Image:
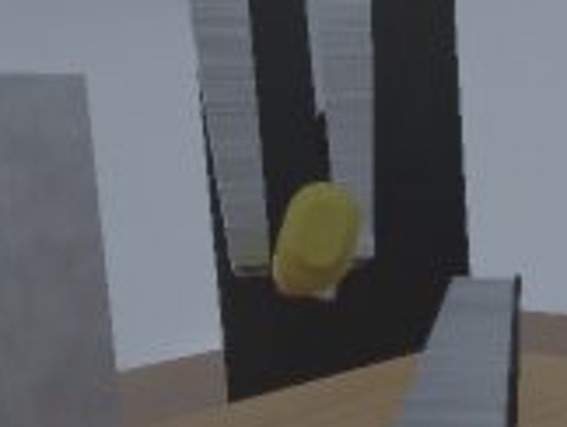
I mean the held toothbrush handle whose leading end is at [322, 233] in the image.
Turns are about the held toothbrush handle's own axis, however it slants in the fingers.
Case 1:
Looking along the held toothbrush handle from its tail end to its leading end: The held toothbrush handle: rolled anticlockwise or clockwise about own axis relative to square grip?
Anticlockwise
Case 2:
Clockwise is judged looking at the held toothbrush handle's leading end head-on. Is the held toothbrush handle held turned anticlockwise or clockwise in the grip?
Clockwise
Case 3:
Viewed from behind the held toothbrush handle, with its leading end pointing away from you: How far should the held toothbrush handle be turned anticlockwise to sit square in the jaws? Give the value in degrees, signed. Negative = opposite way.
-19
